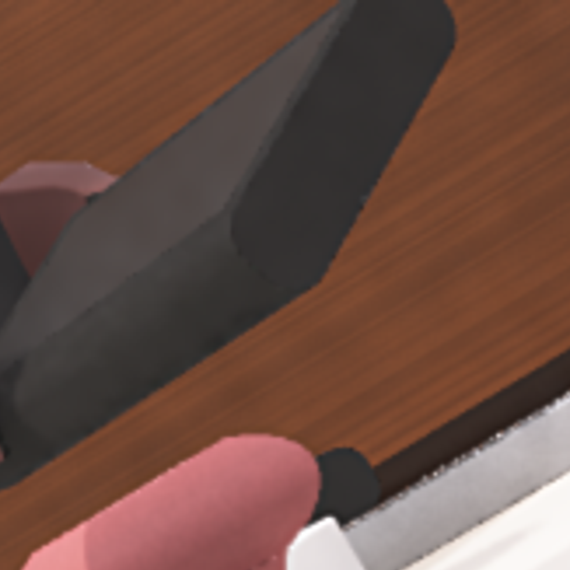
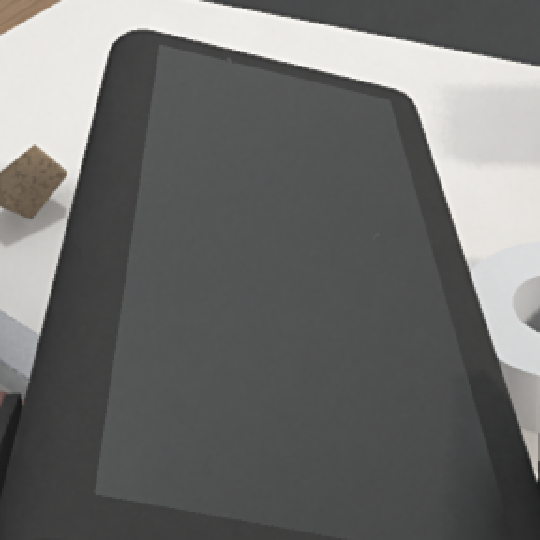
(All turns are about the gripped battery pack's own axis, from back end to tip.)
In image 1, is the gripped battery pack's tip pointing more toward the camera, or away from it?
toward
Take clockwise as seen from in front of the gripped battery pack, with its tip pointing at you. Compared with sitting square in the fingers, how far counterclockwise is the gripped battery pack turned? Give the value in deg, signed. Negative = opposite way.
19
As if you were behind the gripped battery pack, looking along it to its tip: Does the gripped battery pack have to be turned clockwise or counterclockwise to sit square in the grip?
counterclockwise
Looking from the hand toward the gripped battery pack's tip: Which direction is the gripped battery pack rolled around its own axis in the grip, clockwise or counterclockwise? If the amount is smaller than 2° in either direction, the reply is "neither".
clockwise
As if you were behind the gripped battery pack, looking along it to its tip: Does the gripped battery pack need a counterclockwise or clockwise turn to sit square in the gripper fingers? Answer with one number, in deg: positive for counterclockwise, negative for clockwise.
19
